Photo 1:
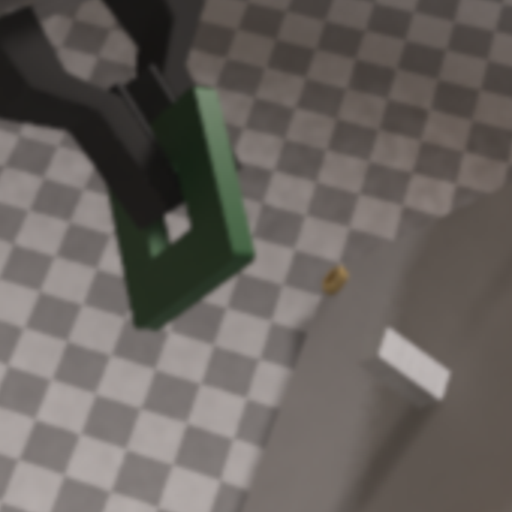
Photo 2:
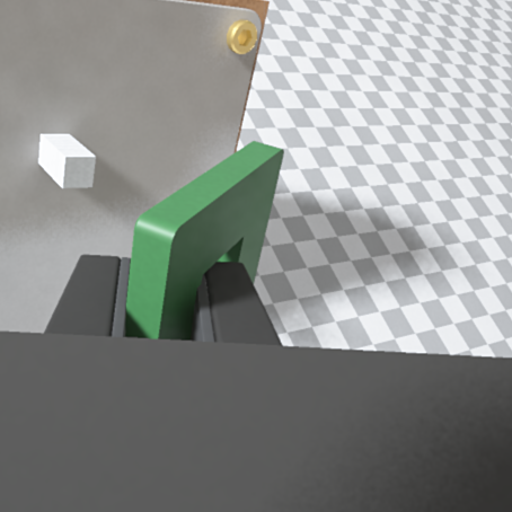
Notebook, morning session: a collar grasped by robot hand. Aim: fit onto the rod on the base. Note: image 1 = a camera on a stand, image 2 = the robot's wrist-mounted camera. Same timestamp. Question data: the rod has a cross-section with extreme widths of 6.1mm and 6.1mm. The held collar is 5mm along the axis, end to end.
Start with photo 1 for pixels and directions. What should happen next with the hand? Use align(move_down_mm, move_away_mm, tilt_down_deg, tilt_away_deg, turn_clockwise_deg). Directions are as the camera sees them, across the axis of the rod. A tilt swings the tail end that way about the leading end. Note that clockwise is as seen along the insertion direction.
align(-0.1, -0.9, -26, 21, 6)
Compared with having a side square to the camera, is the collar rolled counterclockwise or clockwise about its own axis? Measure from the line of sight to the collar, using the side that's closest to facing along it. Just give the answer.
Counterclockwise
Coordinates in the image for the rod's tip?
(372,345)
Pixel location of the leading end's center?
(186,211)
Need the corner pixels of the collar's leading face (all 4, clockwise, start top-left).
(123,170), (216,85), (258,260), (156,333)
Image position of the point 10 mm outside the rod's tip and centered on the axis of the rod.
(329,314)
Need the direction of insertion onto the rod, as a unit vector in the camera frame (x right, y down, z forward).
[0.81, 0.58, 0.13]
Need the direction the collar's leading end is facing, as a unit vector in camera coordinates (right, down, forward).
[0.91, 0.09, 0.41]
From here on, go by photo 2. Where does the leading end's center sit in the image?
(186,282)
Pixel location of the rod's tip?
(79,172)
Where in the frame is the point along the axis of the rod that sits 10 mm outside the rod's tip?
(99,191)
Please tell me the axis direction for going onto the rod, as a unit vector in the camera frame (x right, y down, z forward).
[-0.43, -0.47, 0.77]
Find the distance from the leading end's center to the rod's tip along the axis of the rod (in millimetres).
42.0
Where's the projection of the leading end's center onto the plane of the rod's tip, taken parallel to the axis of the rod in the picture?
(76,176)
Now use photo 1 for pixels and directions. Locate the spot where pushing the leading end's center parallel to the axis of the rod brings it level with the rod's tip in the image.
(370,345)
